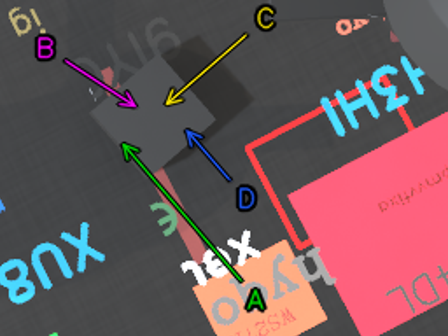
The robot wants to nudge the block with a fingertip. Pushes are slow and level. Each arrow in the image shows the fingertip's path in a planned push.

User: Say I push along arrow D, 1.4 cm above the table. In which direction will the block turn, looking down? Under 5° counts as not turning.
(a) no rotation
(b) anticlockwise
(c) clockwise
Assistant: b
